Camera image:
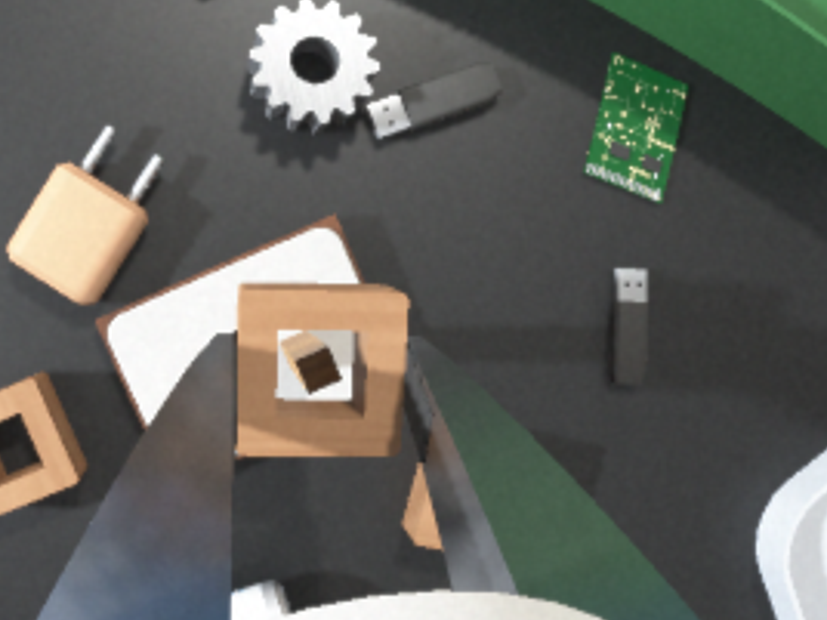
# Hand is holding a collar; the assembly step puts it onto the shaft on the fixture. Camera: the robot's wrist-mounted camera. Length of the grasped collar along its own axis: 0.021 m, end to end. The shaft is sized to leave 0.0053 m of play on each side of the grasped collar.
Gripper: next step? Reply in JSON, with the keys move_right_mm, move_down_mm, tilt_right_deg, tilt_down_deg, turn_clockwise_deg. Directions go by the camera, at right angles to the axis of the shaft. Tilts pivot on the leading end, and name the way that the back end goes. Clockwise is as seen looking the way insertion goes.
{"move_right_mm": 2.4, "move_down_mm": 3.6, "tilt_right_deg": 0, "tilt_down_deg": -4, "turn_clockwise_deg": -25}
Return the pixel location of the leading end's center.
(312, 359)
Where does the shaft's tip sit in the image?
(318, 370)
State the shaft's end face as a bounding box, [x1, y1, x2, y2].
[294, 346, 343, 394]
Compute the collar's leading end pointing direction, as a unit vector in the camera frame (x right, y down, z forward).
[-0.02, -0.19, 0.98]
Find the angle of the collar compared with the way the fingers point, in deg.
19
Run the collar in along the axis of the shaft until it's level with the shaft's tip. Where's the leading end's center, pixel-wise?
(309, 356)
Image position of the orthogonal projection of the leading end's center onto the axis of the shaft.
(321, 373)
